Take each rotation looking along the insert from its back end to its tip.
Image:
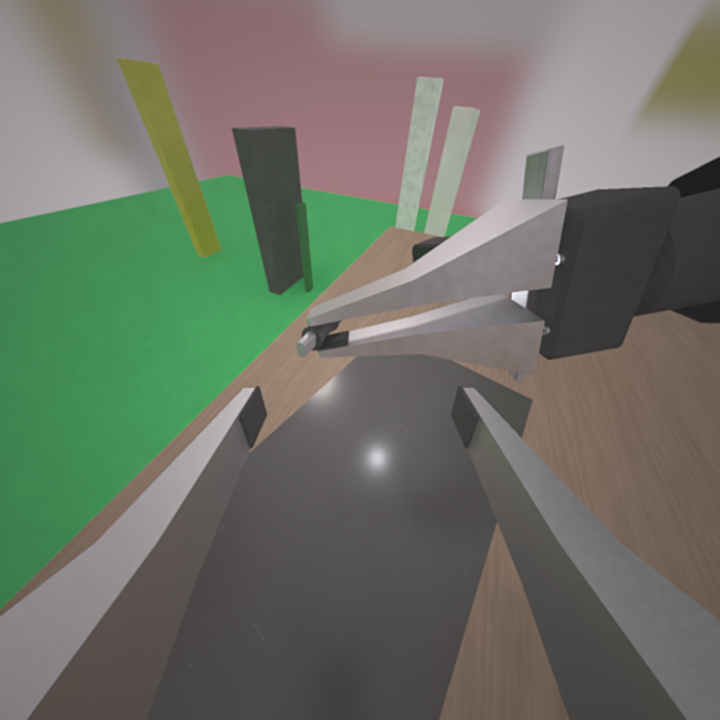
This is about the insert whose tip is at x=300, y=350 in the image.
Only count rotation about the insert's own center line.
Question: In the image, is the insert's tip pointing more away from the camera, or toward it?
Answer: Toward

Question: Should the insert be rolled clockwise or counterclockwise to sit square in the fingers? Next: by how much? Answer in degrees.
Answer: Clockwise, 19.8°
